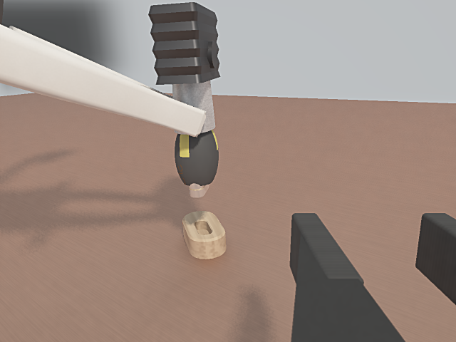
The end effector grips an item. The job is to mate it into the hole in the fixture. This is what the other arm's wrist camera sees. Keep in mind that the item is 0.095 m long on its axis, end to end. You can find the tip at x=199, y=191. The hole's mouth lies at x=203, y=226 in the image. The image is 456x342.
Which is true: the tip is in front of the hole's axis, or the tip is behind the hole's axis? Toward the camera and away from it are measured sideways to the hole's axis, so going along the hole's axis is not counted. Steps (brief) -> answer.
Tip at x=199, y=191, hole at x=203, y=226
Gap along the axis ≈ 27.4 mm
Pushed straight in, it lands at x=203, y=234
Its miss has a component of 7.4 px toward the viewer
Scale that way ≈ 0.75 px/mm
Offset = 7.4 / 0.75 = 9.9 mm
=> In front
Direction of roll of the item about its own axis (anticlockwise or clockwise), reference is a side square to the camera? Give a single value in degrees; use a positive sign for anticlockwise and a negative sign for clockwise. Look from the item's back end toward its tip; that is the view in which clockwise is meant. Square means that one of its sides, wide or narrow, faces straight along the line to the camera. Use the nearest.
-15
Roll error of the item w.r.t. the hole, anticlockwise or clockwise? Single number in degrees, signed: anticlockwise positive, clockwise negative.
-26
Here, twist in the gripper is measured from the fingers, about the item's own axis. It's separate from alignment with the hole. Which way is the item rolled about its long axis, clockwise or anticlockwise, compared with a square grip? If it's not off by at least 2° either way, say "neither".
Clockwise
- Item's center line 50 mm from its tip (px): x=193, y=103
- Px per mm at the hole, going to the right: 1.6
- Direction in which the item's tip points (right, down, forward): [0.05, 0.95, 0.31]
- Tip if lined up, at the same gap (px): x=199, y=185
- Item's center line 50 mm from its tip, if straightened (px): x=193, y=103
